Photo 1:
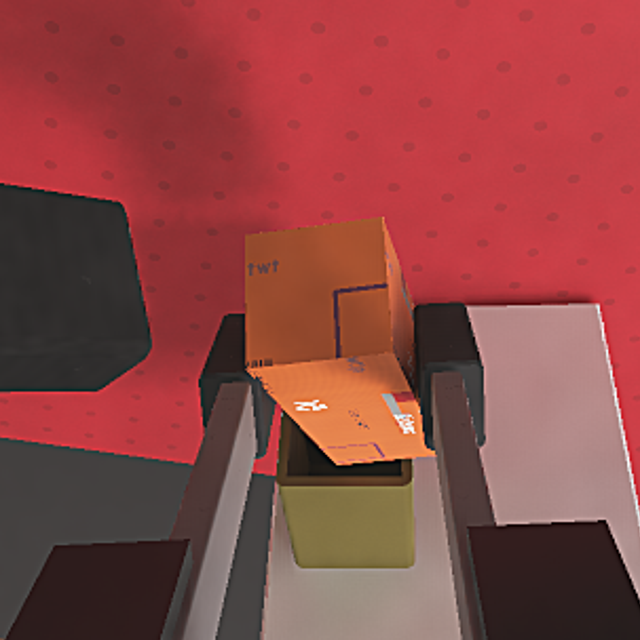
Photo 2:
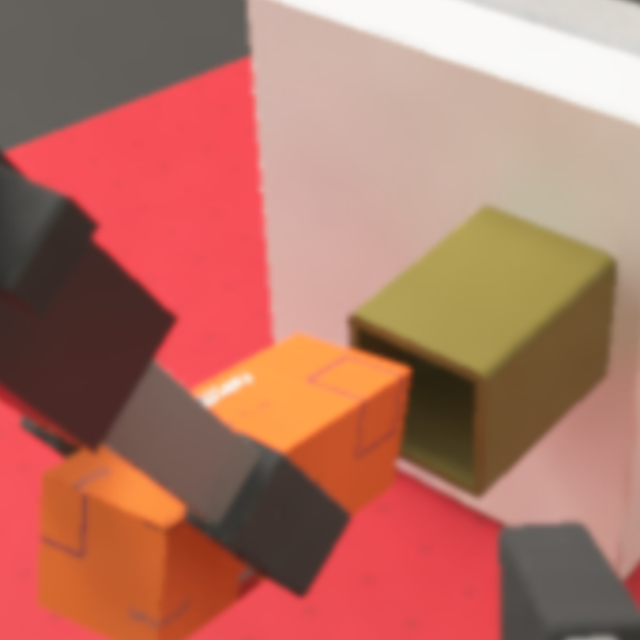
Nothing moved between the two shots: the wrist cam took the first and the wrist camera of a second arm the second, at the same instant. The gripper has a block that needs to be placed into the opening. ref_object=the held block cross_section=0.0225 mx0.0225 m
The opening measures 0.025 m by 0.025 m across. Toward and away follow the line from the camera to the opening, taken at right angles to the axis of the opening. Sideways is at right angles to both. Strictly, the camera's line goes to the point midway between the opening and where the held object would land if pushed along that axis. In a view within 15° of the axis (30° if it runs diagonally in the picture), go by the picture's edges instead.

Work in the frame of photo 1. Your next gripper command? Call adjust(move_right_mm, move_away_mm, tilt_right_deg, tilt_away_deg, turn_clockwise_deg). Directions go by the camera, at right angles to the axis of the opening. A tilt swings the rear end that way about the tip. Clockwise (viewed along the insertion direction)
adjust(-9.0, 1.5, 8, 17, 3)

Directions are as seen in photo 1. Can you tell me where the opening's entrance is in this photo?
(345, 426)

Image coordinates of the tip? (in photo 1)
(384, 408)

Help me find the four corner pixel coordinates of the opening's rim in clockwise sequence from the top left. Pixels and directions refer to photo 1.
(294, 380), (400, 379), (401, 476), (286, 477)

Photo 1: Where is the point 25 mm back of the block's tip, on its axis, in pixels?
(365, 375)

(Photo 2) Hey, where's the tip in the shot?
(345, 408)

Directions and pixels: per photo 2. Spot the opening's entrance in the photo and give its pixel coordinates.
(415, 407)

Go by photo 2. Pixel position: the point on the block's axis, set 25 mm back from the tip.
(268, 458)

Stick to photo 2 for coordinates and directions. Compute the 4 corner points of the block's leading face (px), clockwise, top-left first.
(298, 332), (410, 369), (393, 485), (286, 444)

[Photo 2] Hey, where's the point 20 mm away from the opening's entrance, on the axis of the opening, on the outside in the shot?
(344, 470)

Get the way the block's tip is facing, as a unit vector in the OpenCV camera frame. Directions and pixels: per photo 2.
[0.58, -0.31, 0.75]

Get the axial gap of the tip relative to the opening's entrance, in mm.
8.1

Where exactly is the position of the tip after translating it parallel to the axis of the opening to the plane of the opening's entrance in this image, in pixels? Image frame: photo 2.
(374, 384)

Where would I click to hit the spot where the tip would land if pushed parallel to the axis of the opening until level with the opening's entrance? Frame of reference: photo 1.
(386, 428)

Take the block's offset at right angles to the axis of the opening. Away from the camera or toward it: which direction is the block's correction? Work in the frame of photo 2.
Toward the camera.

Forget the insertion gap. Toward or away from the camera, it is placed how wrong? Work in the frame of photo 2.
Too far away from the camera
